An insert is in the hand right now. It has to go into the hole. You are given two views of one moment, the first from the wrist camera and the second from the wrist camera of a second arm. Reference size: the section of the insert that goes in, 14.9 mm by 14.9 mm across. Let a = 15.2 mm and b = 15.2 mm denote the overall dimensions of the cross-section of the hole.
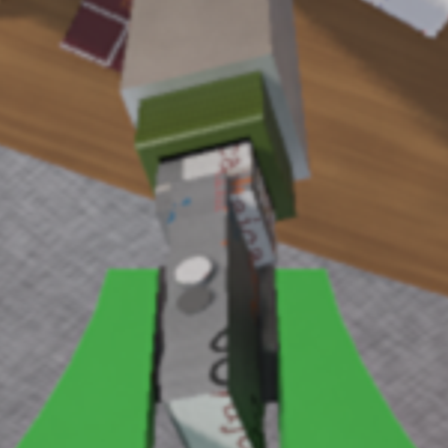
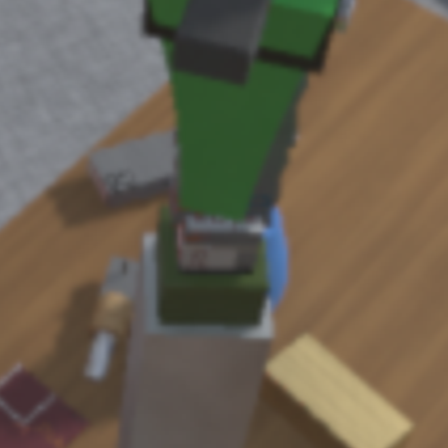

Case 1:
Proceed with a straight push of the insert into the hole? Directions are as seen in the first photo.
Yes. It's lined up and straight, so slide it straight in.
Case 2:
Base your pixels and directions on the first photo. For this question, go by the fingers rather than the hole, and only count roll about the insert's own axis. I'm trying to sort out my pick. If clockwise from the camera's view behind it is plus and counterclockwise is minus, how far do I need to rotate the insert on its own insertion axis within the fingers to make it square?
16°
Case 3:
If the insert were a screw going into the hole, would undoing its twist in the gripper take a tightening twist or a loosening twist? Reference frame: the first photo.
It would take a tightening twist of 16 degrees.
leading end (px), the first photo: (217, 188)
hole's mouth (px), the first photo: (217, 183)
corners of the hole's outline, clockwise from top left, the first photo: (157, 157), (249, 135), (274, 209), (185, 229)
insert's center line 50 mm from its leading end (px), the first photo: (215, 422)
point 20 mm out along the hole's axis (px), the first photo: (216, 264)
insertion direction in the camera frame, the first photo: [-0.01, -0.44, 0.90]
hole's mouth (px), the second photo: (214, 244)
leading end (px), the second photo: (214, 240)
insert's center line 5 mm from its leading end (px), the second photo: (217, 225)
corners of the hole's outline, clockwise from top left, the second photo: (175, 214), (248, 216), (254, 275), (178, 273)
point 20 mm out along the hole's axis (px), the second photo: (226, 180)
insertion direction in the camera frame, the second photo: [0.01, 0.61, 0.80]
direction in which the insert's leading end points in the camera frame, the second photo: [0.01, 0.61, 0.80]
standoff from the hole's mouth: 1 mm
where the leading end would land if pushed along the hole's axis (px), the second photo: (213, 244)
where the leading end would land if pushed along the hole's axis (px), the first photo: (217, 184)
